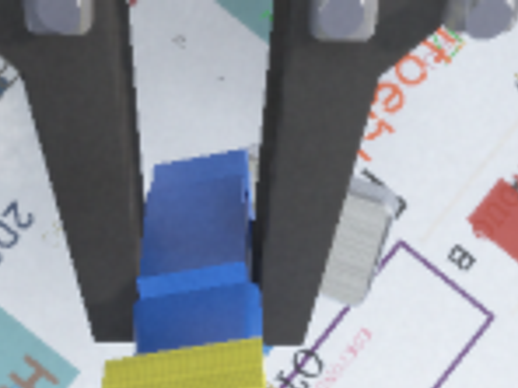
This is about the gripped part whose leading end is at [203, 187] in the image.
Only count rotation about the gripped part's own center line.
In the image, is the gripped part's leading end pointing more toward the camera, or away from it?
Away
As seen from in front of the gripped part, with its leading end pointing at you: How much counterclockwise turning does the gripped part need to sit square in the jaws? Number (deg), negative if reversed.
10
